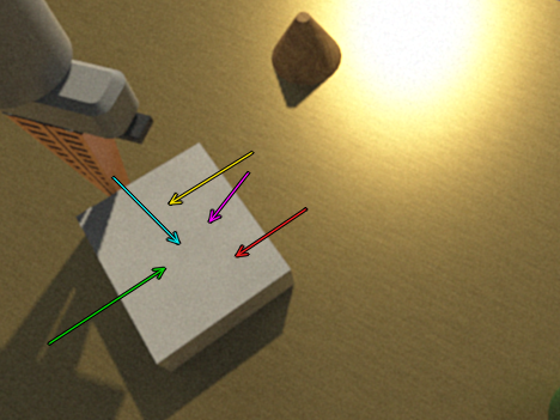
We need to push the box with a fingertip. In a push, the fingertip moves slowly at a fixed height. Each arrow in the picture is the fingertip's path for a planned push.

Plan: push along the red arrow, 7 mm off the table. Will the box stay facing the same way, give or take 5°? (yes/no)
no
